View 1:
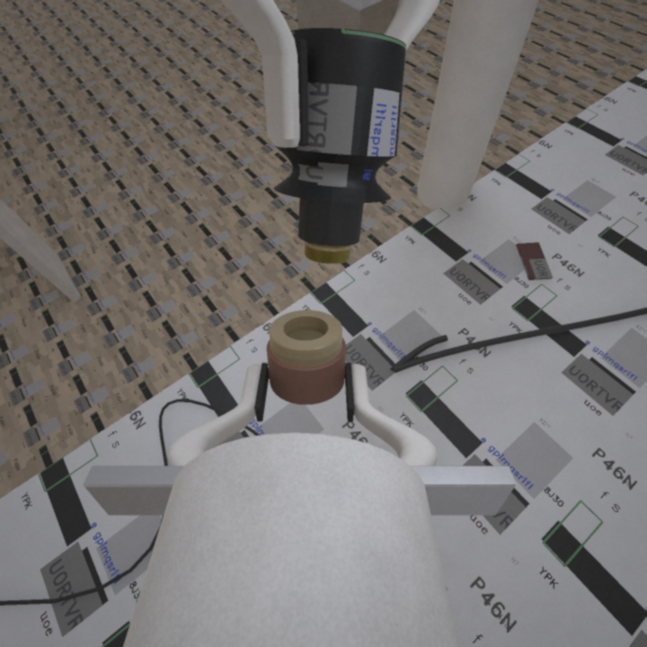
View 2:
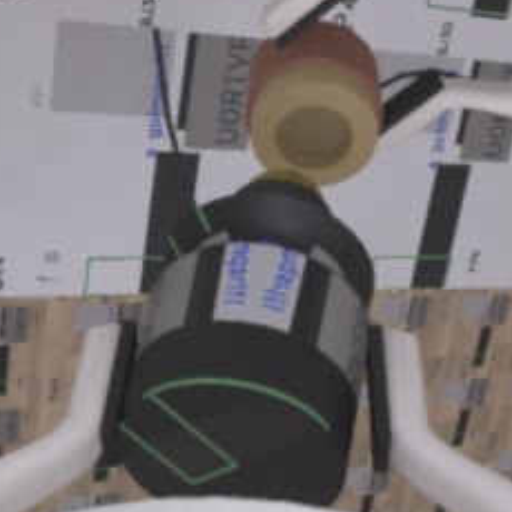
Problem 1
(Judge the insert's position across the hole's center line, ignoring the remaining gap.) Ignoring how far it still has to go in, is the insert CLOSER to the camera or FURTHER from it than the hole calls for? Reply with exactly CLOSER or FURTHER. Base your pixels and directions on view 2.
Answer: CLOSER
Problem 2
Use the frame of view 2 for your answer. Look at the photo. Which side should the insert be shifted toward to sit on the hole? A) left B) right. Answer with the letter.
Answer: B
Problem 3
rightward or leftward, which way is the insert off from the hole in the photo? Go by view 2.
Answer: leftward
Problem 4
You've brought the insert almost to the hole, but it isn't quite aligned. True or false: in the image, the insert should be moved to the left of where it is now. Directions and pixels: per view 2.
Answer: False
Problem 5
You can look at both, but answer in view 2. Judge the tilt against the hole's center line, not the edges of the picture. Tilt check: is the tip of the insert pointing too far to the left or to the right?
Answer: right
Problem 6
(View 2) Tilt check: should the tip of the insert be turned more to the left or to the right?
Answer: left
